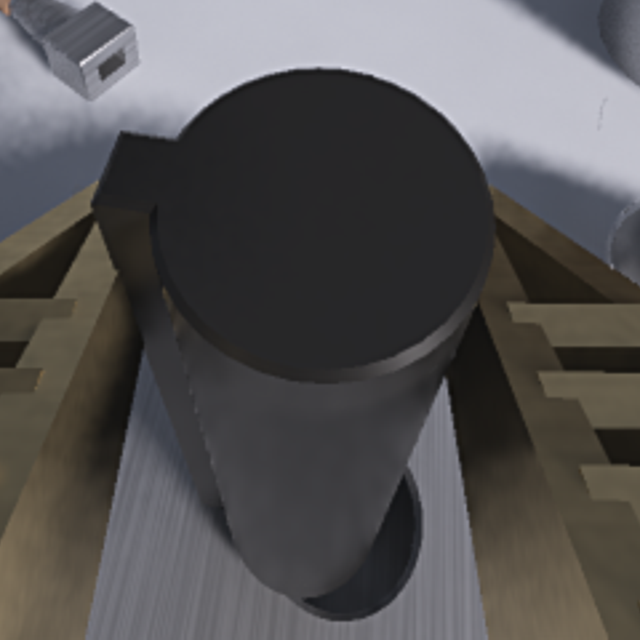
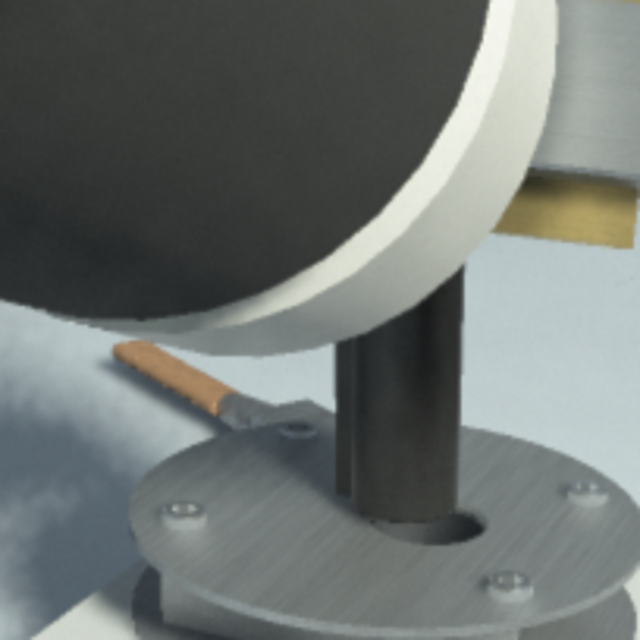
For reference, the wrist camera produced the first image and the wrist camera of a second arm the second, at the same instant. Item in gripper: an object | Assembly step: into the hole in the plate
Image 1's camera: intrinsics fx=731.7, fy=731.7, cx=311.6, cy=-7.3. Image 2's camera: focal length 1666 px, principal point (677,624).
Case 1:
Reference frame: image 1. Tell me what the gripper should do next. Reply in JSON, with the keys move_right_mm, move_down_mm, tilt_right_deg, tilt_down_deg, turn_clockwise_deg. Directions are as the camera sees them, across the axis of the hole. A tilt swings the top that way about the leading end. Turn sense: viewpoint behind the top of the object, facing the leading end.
{"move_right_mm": 4.0, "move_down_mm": 0.5, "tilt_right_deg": 2, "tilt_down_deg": 0, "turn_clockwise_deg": -2}

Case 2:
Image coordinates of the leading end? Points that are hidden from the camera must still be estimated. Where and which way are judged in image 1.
(303,501)

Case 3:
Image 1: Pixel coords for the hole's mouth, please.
(339,512)

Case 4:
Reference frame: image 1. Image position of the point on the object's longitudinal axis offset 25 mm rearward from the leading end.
(307,434)

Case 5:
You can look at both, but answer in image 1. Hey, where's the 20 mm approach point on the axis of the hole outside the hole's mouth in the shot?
(356,462)

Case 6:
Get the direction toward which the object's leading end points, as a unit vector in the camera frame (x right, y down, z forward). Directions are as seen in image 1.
[-0.02, 0.71, 0.70]

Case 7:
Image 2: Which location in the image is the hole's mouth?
(429,520)

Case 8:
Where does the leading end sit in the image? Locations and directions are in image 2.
(405,503)

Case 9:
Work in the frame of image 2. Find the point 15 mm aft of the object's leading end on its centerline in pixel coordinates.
(406,410)

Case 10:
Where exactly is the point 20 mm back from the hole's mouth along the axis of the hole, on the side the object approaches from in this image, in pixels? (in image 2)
(435,396)

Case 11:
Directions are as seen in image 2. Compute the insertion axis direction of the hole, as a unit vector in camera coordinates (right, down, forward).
[-0.12, 0.89, 0.45]

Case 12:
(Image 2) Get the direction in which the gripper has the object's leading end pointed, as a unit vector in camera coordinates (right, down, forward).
[-0.09, 0.89, 0.46]

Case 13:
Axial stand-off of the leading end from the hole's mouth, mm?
1.9 mm

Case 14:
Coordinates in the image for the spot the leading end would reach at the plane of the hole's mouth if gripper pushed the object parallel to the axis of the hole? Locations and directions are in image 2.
(404,514)

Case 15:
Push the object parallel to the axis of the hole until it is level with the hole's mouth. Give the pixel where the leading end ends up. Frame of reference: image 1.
(302,506)
